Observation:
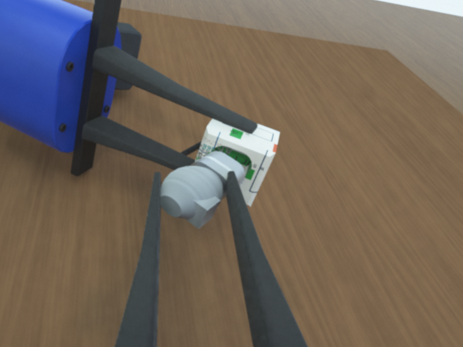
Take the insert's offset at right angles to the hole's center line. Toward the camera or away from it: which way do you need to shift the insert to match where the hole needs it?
Away

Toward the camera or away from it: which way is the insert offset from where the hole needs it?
Toward

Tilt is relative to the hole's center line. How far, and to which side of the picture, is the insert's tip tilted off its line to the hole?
18° to the right

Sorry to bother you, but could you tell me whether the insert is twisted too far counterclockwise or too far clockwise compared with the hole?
Clockwise

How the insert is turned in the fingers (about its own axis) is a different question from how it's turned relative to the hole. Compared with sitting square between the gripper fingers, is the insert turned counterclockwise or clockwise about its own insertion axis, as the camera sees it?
Clockwise

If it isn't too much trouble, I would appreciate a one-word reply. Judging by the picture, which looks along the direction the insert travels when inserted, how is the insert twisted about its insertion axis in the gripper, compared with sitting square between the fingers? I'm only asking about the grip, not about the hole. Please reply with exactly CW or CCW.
CW

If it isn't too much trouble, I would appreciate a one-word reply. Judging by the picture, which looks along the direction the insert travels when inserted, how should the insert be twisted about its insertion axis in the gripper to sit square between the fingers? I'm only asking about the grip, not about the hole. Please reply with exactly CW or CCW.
CCW
